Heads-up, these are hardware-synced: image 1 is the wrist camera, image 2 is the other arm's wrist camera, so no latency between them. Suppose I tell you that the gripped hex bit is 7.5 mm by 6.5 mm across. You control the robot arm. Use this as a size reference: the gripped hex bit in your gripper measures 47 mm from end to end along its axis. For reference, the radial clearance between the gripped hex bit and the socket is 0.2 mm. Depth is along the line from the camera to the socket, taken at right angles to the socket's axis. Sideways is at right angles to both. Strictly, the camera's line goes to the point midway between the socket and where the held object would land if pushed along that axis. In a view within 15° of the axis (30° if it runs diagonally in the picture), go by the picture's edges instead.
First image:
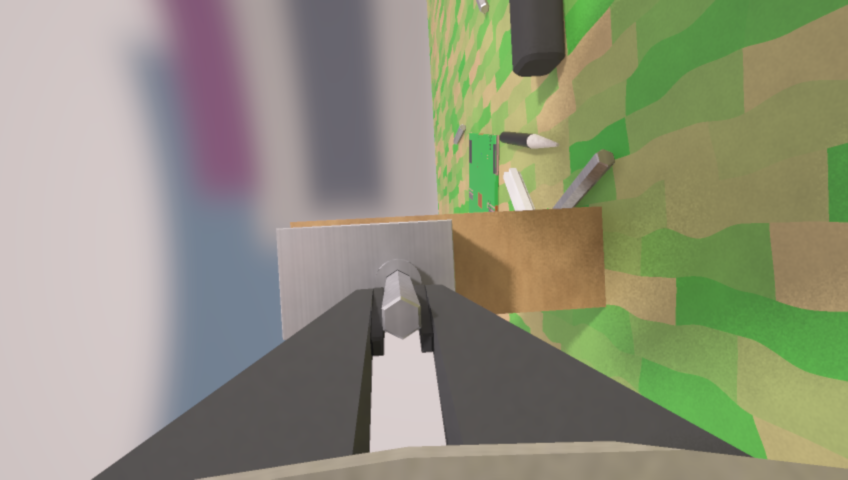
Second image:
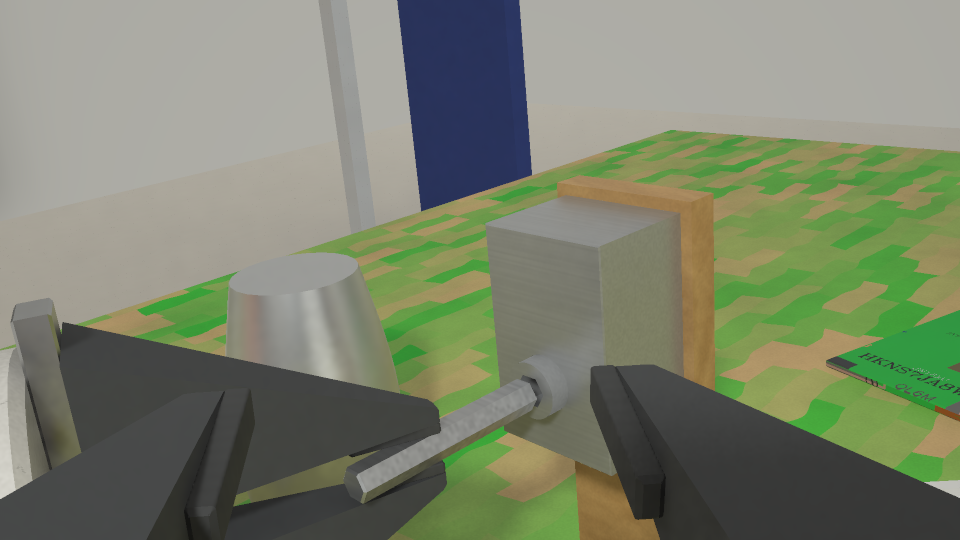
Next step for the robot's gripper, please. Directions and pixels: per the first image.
It's lined up and straight, so push it straight in.

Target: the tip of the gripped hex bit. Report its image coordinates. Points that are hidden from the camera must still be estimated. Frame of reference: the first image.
[398, 283]

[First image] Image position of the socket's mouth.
[398, 283]

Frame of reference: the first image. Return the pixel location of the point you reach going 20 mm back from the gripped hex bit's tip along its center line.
[399, 294]

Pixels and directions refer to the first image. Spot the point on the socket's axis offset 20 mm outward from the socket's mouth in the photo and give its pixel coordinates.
[398, 293]

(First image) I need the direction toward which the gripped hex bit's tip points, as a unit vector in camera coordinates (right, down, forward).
[-0.08, -0.02, 1.00]

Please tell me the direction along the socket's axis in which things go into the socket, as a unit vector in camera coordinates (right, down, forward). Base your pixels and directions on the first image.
[-0.07, -0.02, 1.00]

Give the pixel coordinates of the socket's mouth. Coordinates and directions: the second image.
[530, 391]

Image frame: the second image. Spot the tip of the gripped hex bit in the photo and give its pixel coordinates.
[525, 393]

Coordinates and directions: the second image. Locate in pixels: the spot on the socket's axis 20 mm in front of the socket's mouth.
[463, 426]

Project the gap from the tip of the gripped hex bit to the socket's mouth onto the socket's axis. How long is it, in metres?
0.0014 m

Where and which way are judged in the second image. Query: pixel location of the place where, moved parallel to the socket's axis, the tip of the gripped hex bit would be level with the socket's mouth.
[530, 391]

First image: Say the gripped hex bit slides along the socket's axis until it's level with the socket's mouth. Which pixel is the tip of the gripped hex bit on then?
[398, 282]
